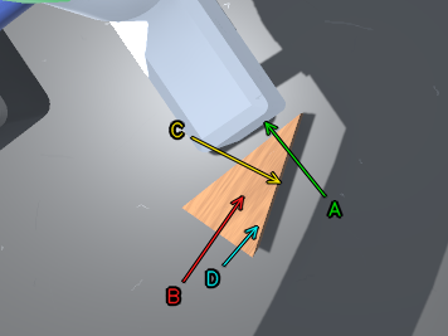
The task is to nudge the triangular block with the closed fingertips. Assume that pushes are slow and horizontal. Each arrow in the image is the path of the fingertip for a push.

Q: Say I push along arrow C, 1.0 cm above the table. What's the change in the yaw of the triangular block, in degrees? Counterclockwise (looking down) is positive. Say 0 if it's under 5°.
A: -29
